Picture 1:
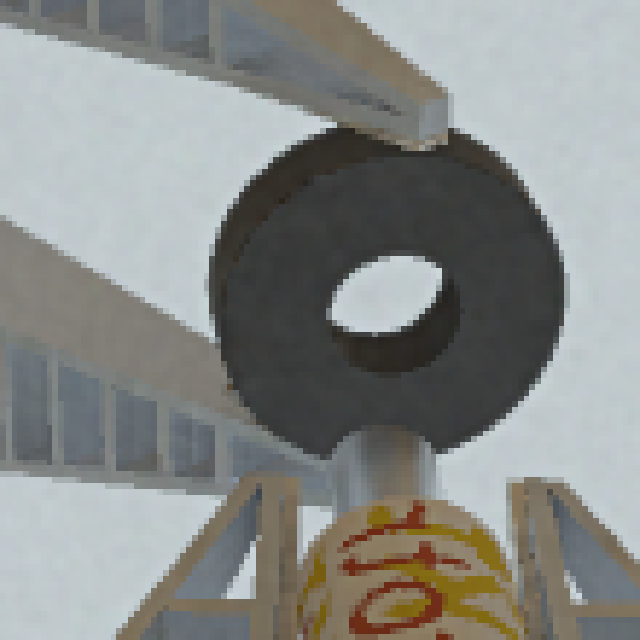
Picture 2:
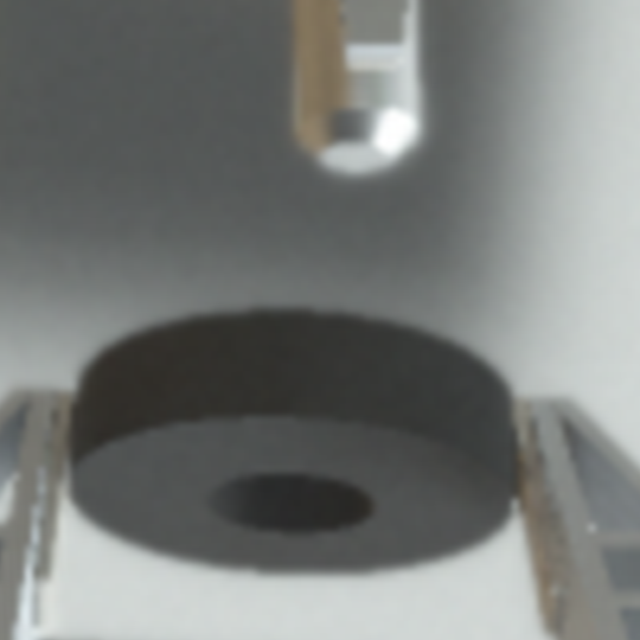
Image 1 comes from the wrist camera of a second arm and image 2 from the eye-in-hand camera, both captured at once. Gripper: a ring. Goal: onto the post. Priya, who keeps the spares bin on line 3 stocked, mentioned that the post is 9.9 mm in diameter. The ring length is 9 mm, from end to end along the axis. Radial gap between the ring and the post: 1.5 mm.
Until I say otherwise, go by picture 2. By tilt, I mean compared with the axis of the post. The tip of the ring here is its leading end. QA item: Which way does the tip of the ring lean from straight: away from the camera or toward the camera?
The tip leans 6° away from the camera.

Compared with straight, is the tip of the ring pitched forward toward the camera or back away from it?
The tip is pitched back away from the camera.

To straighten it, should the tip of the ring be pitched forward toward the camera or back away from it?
The tip should be pitched forward toward the camera.

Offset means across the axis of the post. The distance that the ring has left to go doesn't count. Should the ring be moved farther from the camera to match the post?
No

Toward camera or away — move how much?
3 mm toward the camera.

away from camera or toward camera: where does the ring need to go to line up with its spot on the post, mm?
toward camera, 3 mm

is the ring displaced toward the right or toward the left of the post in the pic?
toward the left

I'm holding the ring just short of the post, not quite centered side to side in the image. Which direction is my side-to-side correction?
Rightward.

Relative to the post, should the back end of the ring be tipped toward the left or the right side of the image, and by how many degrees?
Toward the right side, 2 degrees

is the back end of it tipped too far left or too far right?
left

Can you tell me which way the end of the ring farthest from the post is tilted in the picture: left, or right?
Left
